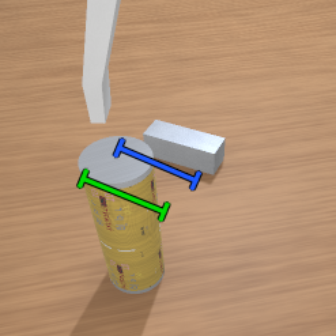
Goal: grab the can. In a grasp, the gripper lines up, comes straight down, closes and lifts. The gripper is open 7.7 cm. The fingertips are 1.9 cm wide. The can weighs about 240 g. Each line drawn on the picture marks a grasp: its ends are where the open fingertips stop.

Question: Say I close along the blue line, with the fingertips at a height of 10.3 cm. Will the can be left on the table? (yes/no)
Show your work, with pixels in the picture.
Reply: Open fingertips: [119, 147] and [195, 180]
Way in: clear.
Between the pads: nothing. They close 0.4 cm to the side of it.
Answer: yes
